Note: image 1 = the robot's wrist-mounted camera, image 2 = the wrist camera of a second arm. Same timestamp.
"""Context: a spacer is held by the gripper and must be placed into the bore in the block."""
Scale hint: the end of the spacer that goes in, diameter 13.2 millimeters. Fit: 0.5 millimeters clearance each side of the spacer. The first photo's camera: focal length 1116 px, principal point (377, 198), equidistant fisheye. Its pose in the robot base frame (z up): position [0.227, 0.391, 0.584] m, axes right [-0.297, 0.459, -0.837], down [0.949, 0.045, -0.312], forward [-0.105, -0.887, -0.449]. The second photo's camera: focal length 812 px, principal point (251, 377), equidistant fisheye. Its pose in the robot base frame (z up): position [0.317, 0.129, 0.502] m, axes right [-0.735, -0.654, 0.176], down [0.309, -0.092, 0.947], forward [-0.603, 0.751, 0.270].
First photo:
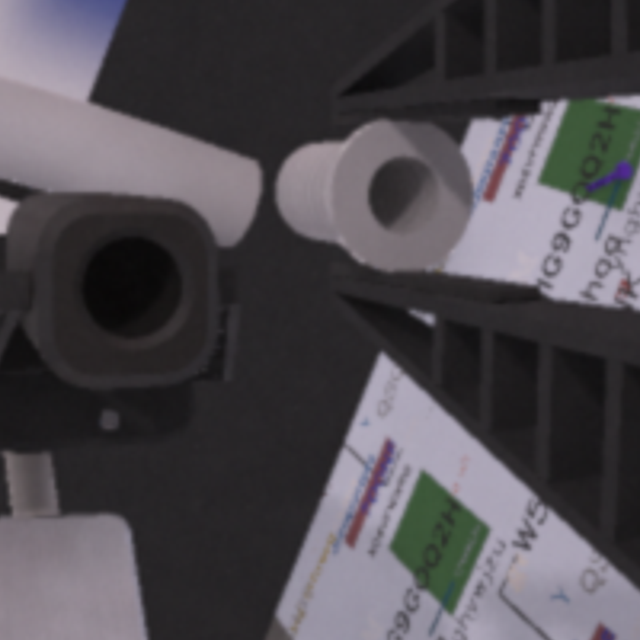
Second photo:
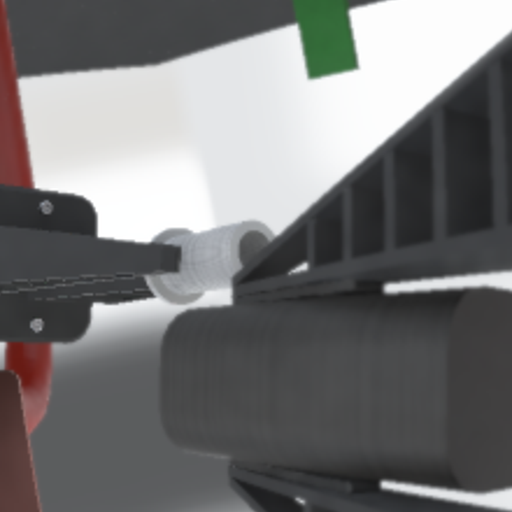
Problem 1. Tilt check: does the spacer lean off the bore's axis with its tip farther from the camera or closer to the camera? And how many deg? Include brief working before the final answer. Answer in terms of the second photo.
Tip at (255, 252)
20 mm back along its center line: (196, 262)
If it were straight, that would be at (196, 261)
The difference has a component of 0.2 px closer to the camera
At about 3.69 px/mm, that's 0.2 / 3.69 = 0.1 mm
Its rear end leans asin(0.1 / 20) = 0° that way
Answer: 0°
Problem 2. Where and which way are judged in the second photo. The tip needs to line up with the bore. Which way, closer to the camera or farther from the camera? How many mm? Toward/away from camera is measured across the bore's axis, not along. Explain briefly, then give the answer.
Tip at (255, 252), bore at (217, 378)
Gap along the axis ≈ 5.8 mm
Pushed straight in, it lands at (274, 249)
Its miss has a component of 66.3 px farther from the camera
Scale that way ≈ 4.11 px/mm
Offset = 66.3 / 4.11 = 16.1 mm
Answer: 16.1 mm closer
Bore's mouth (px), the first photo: (134, 288)
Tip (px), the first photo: (322, 191)
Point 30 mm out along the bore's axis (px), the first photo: (184, 315)
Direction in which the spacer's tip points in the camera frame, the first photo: [-0.38, -0.02, 0.92]
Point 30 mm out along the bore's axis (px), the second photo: (132, 375)
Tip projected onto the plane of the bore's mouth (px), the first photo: (307, 190)
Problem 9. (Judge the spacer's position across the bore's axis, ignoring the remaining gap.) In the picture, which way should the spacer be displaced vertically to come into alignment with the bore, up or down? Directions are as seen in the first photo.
Down
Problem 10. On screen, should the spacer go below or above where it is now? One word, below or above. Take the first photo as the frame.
below
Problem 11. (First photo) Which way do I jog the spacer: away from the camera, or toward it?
toward
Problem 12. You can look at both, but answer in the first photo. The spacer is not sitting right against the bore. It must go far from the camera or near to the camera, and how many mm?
Near to the camera, by 21.7 mm.
